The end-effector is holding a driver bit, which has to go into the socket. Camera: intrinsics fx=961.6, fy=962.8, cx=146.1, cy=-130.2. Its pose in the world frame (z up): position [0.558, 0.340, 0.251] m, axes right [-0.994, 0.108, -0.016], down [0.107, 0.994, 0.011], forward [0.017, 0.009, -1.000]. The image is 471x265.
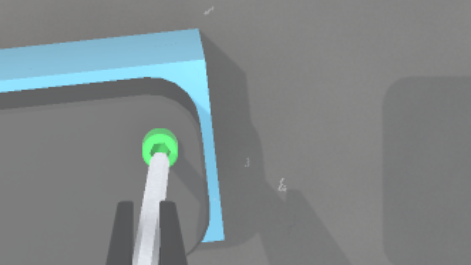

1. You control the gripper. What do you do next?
Tilt the driver bit's back end 3° right, pivoting on its tip. Turn it 12° counterclockwise, as seen from its back end. Then guide it straight in.
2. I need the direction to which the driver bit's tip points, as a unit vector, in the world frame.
[-0.05, 0.00, -1.00]
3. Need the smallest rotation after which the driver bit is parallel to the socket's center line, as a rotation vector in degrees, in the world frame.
[0, -3, 0]
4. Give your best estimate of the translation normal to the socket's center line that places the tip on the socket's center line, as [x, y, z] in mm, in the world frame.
[0.0, 0.2, 0.0]
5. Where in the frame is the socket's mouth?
[160, 152]
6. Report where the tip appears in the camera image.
[159, 160]
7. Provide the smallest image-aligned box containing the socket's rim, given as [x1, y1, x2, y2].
[150, 142, 170, 162]
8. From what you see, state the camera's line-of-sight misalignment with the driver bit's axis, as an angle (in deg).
18°
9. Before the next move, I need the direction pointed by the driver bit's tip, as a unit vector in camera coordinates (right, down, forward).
[0.06, -0.02, 1.00]
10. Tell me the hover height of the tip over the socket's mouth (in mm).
5.8 mm
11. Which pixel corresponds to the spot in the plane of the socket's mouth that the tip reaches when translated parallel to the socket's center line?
[160, 151]
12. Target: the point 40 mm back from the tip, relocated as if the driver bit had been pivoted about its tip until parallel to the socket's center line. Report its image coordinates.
[159, 243]
